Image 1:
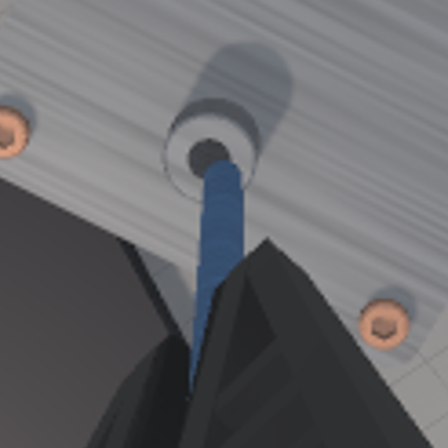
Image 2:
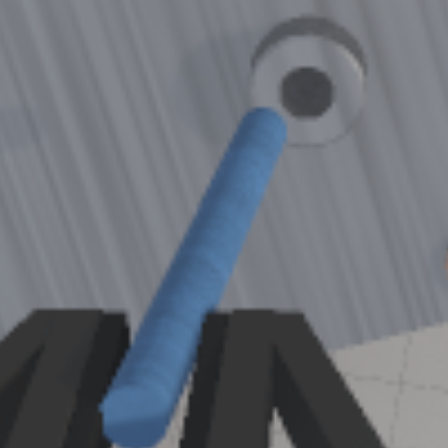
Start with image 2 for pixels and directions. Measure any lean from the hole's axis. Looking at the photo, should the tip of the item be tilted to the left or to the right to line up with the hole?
To the left.
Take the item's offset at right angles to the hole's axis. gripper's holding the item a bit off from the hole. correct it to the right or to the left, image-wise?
to the right
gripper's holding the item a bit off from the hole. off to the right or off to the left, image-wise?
to the left
